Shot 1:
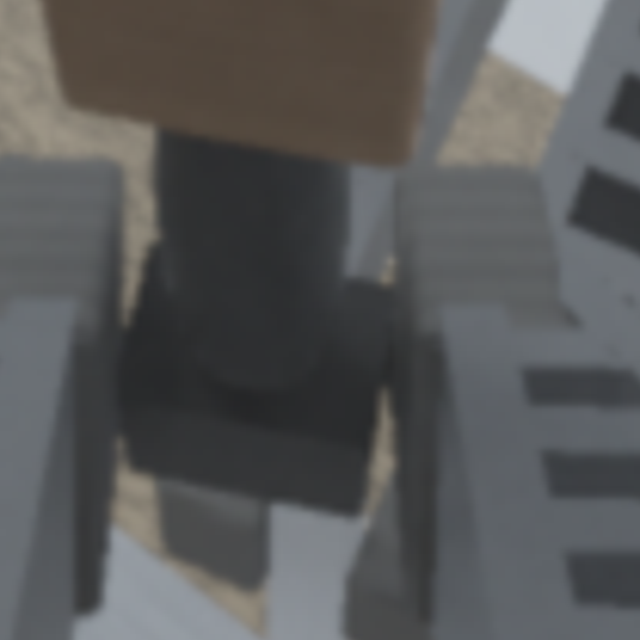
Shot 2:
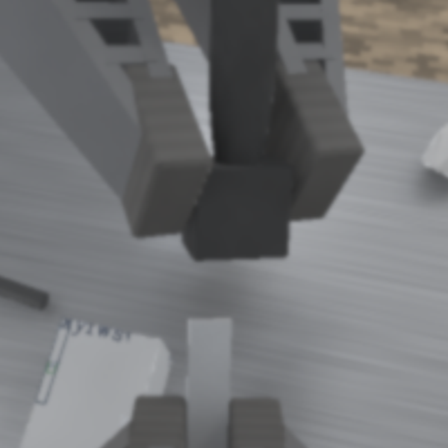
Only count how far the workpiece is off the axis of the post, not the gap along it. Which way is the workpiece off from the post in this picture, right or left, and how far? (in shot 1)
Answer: Left, 3.4 mm
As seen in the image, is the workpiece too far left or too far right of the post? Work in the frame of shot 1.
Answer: Too far left
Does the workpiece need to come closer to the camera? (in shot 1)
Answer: No.
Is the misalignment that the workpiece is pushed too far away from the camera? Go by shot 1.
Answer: No
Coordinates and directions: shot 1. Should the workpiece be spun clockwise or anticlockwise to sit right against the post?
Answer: clockwise
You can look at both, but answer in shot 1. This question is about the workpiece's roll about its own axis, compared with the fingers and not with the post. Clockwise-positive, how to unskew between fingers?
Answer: -11°
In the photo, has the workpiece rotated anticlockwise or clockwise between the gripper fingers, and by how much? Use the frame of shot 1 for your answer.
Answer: It has rotated 11° clockwise between the fingers.
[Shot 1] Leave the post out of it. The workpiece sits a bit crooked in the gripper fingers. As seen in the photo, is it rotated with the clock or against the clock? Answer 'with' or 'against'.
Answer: with
